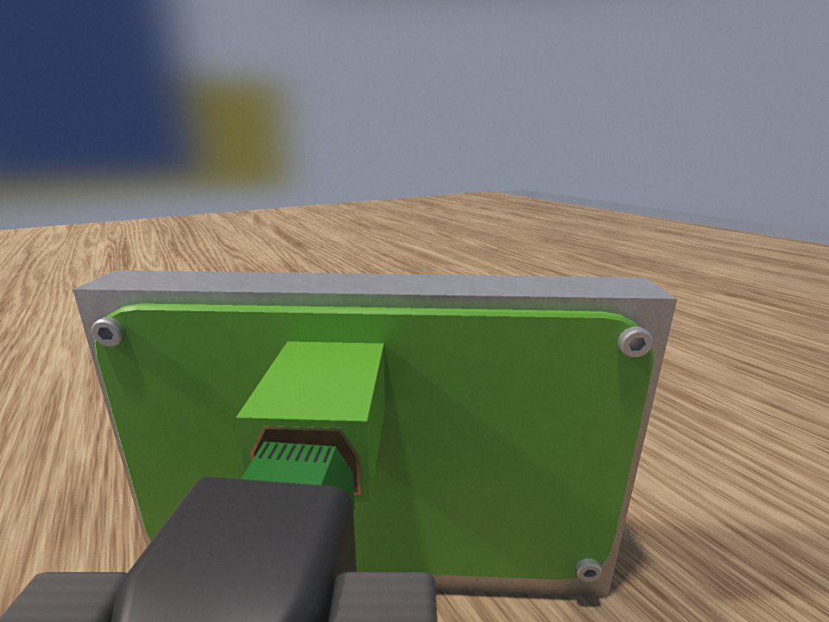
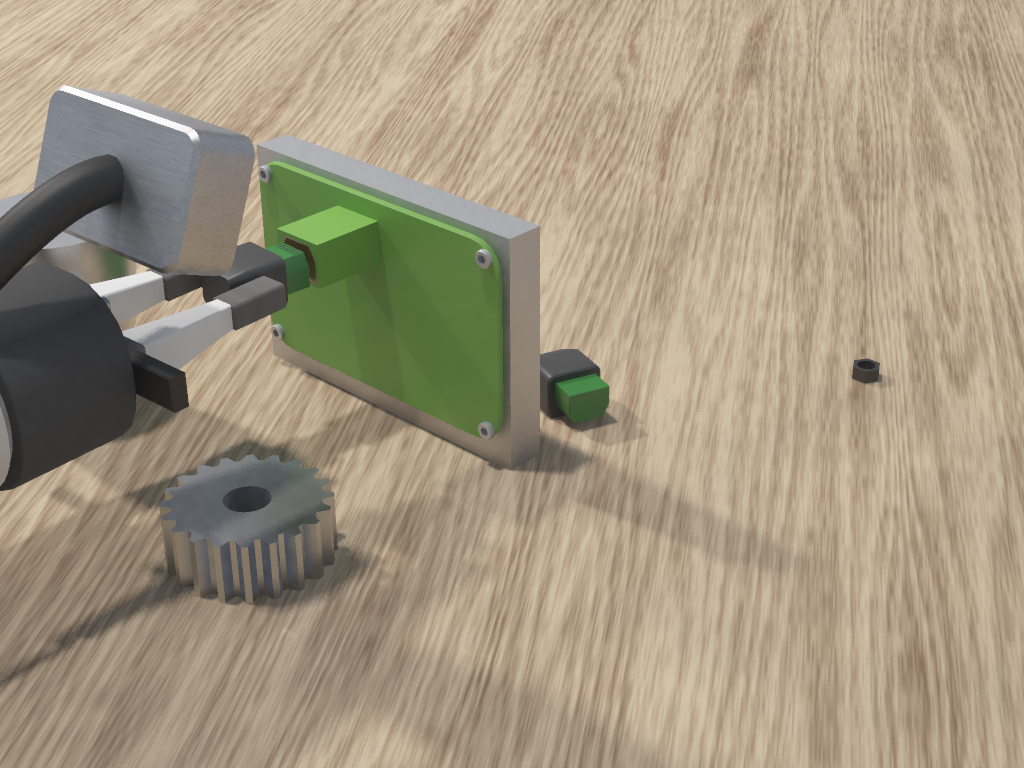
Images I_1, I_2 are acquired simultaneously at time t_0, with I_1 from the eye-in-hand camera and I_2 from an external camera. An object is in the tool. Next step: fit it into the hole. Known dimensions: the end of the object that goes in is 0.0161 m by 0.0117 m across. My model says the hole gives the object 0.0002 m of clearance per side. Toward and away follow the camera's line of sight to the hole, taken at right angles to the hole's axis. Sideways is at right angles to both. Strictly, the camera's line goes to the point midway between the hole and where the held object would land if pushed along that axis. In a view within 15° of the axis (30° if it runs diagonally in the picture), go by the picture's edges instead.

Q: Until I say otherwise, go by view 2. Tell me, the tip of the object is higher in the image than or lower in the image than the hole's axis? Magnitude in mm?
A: Lower, 1.0 mm

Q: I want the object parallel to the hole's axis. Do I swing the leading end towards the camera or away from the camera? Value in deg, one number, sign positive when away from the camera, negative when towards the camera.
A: 2.5

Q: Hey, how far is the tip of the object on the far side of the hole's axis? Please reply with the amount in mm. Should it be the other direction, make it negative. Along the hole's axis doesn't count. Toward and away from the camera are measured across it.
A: 0.6

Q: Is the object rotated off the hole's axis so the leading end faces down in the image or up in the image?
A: Down
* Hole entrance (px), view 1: [305, 461]
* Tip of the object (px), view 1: [303, 473]
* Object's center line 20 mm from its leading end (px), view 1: [249, 591]
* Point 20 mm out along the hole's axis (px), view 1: [262, 574]
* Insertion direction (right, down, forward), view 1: [0.05, -0.37, 0.93]
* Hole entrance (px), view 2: [298, 258]
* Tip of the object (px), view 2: [294, 263]
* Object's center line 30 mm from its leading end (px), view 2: [220, 289]
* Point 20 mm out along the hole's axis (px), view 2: [251, 277]
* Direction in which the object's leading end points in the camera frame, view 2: [0.72, -0.32, 0.61]
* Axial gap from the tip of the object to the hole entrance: 1.6 mm
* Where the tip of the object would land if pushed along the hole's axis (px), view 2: [298, 261]
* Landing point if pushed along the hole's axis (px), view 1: [306, 466]

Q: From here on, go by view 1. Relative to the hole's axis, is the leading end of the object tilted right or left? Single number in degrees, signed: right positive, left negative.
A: 3.2

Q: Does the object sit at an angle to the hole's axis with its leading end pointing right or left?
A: Right
